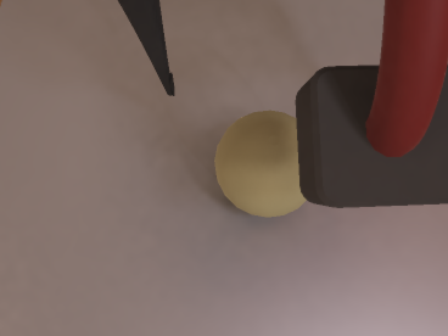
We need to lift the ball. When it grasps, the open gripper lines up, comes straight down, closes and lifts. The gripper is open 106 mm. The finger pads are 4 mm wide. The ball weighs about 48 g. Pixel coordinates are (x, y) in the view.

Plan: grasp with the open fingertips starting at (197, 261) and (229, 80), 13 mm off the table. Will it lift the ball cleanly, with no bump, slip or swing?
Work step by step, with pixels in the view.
Way in: clear.
The fingers overlap it by 21 mm from their tips.
They only catch its edge, so the first finger pushes it aside.
Answer: No.
